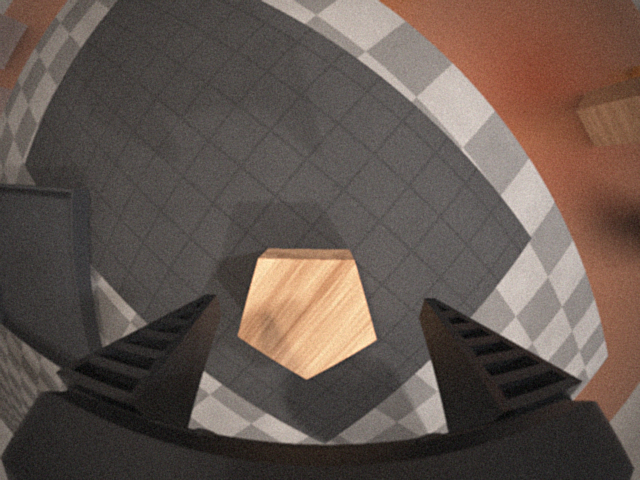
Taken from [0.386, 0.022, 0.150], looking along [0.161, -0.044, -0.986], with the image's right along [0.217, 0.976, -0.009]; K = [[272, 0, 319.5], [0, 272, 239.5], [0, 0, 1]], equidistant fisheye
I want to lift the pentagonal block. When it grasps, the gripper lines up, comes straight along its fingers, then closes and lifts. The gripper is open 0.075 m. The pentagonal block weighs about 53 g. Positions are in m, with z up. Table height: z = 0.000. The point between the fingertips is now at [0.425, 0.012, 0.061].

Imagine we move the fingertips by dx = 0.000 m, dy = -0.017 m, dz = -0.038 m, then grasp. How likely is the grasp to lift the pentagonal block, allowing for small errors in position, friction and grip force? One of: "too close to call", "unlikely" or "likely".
too close to call

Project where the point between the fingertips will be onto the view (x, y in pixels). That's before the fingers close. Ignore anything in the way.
[287, 285]
